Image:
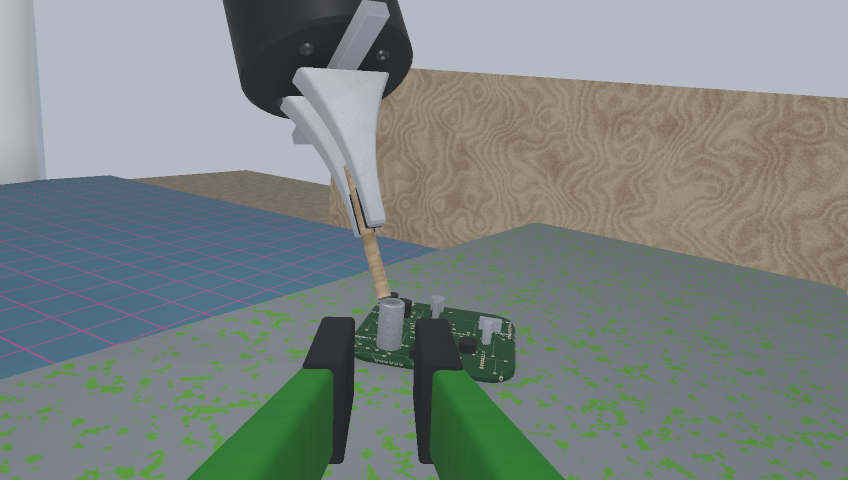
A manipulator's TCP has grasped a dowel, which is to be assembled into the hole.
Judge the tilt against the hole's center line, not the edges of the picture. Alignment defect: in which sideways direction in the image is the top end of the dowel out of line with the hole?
Left
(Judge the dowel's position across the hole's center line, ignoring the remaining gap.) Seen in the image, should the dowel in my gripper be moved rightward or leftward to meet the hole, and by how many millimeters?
Rightward, 3.0 mm
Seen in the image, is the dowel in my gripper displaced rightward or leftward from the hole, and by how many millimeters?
Leftward, 3.0 mm
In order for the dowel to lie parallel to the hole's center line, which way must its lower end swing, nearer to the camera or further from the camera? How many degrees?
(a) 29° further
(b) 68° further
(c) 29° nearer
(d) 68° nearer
a
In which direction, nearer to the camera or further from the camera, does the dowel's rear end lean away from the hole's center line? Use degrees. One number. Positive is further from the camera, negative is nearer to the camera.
29
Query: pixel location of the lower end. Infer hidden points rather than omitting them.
(384, 298)
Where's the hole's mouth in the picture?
(392, 301)
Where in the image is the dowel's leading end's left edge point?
(377, 299)
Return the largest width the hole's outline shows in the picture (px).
15 px
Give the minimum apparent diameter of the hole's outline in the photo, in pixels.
5 px
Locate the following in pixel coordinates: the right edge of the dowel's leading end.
(391, 296)
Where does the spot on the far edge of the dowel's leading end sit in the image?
(385, 298)
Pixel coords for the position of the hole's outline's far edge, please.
(392, 299)
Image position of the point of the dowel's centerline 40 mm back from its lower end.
(357, 193)
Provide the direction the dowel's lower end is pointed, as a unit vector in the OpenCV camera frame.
[0.27, 0.94, -0.22]
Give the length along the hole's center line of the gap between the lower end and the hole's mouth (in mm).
1.6 mm
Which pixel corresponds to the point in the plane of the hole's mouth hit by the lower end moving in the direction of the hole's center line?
(384, 302)
